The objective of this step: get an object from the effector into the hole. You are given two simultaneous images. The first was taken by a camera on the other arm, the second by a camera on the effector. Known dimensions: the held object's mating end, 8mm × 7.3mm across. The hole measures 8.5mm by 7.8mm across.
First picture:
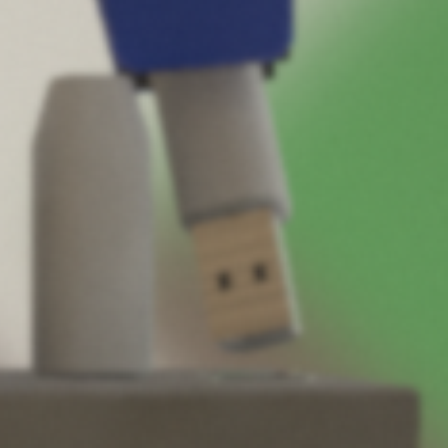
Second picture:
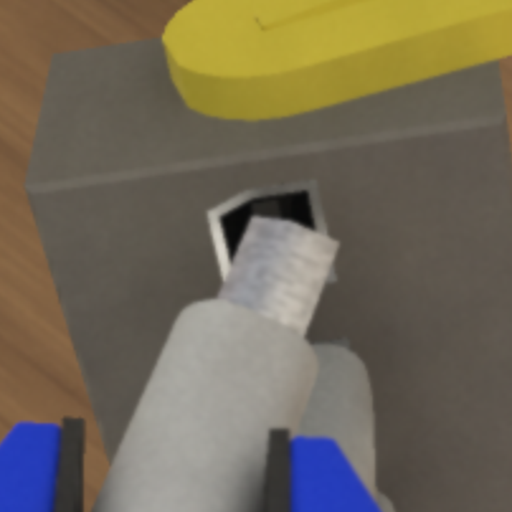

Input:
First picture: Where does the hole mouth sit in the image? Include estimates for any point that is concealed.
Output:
[252, 375]

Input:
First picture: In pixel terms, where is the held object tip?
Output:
[260, 342]

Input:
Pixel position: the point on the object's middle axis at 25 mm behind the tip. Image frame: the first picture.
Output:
[211, 100]

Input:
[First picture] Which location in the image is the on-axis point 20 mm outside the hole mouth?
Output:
[251, 168]

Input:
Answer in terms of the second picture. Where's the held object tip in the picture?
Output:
[284, 255]

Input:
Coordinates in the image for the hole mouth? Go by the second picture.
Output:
[271, 239]

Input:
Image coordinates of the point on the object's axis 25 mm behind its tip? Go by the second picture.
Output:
[195, 473]

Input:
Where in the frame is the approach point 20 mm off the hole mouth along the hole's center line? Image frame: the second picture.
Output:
[266, 382]

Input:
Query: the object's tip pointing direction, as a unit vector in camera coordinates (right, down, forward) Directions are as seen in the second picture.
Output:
[0.24, -0.71, 0.66]

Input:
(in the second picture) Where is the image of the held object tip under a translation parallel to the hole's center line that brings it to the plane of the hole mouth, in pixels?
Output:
[284, 233]

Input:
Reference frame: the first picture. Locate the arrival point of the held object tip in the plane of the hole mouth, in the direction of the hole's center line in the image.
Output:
[259, 376]

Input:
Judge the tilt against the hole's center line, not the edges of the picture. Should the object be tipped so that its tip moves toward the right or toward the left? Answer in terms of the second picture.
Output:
Its tip should move toward the left.

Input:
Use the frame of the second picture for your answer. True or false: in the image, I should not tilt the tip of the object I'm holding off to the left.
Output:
False

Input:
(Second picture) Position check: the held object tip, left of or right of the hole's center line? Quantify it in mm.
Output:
Right, 1 mm

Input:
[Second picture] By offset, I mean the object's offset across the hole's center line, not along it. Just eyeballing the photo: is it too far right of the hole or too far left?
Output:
It's too far right.

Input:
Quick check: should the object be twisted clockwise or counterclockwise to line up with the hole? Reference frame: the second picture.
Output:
counterclockwise

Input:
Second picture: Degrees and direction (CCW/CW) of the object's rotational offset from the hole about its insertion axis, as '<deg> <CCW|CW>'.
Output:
30 CW

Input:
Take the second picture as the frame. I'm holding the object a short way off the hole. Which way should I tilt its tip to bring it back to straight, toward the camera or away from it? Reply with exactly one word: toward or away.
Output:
away

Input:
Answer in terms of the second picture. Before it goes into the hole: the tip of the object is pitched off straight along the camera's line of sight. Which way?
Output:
Toward the lens
